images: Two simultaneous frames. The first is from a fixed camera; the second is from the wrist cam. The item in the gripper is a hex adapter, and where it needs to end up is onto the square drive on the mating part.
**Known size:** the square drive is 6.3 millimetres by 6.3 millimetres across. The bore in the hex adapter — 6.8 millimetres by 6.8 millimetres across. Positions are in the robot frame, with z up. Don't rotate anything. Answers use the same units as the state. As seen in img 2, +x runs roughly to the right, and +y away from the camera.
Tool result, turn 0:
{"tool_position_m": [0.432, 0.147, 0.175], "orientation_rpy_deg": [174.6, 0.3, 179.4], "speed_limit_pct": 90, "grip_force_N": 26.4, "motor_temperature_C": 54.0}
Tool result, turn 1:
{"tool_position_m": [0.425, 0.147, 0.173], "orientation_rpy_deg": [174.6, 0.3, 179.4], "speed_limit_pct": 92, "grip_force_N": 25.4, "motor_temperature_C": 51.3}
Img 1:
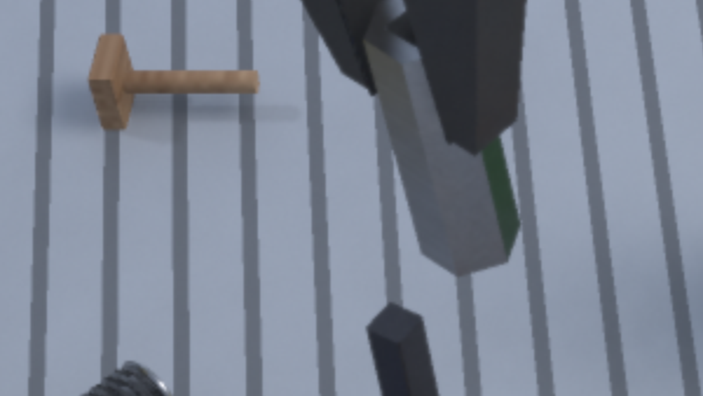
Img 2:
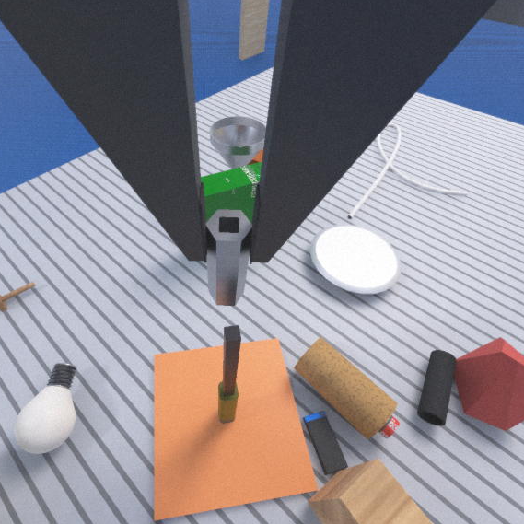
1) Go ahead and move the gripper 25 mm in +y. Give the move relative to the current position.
[0.000, 0.025, 0.000]

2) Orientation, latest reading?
[174.6, 0.3, 179.4]
